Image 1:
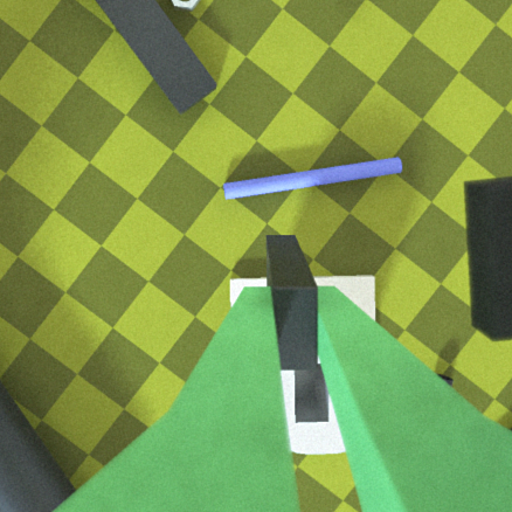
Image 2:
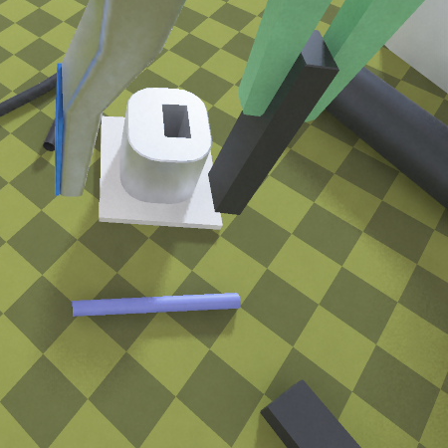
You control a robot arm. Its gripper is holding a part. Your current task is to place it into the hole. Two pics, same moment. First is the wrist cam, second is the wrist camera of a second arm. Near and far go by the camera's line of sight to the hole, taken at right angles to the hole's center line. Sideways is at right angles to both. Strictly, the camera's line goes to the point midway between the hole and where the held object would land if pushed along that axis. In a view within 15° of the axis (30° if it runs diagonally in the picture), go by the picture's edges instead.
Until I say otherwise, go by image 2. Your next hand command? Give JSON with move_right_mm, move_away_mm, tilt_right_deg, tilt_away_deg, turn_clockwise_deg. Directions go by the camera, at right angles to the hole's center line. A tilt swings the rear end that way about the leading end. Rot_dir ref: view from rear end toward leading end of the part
{"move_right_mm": -22.6, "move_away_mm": 32.6, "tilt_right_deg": -4, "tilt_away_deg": -6, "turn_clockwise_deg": 0}
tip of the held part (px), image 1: (280, 262)
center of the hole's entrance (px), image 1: (311, 393)
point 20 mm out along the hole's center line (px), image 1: (327, 422)
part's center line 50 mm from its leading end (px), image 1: (293, 319)
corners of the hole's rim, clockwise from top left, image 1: (294, 364), (328, 363), (329, 421), (294, 422)
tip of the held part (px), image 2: (222, 194)
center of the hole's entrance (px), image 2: (176, 120)
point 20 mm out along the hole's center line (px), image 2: (187, 81)
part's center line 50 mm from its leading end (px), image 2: (300, 66)
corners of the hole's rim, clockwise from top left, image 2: (161, 103), (187, 105), (191, 138), (164, 137)
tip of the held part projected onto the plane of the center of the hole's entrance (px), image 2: (215, 210)
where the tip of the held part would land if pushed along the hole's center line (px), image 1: (275, 257)
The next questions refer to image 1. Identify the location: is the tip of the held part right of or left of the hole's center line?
left
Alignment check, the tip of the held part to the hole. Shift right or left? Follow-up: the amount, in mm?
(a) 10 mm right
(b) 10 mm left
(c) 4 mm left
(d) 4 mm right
a
